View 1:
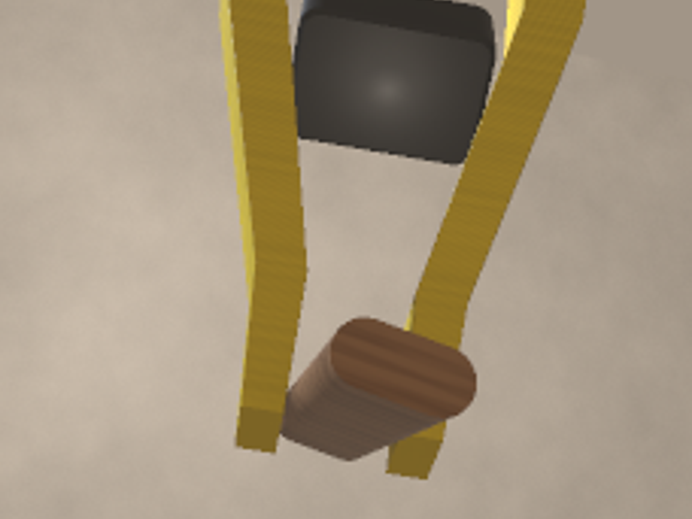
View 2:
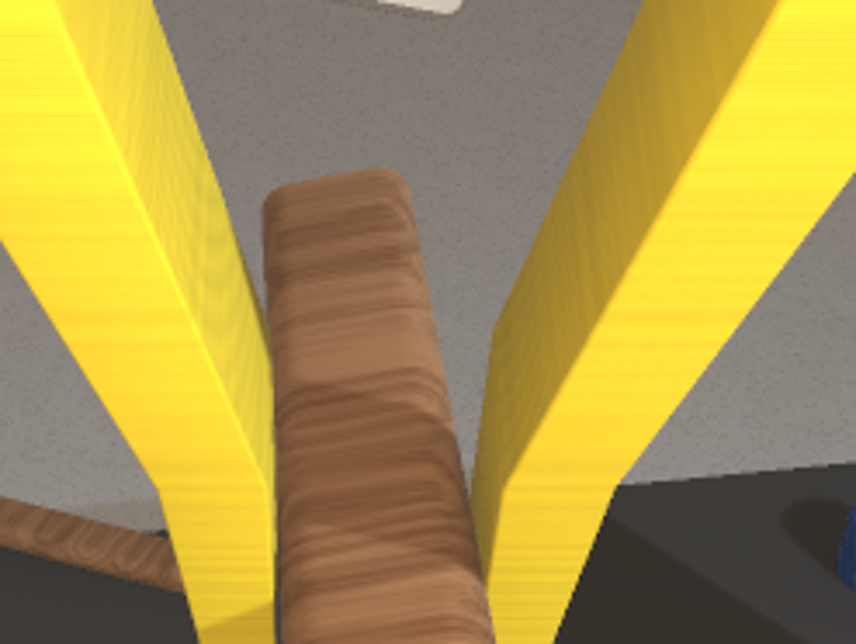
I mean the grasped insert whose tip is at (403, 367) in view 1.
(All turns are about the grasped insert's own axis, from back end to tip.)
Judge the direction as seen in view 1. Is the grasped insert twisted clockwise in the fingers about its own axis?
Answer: Yes
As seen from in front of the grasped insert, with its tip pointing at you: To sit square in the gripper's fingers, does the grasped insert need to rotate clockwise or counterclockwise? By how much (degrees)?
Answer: 10.1° counterclockwise
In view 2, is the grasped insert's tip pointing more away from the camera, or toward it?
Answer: Away
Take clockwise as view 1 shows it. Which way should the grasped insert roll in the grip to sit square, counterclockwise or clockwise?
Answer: Counterclockwise
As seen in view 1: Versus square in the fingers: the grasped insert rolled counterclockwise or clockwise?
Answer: Clockwise
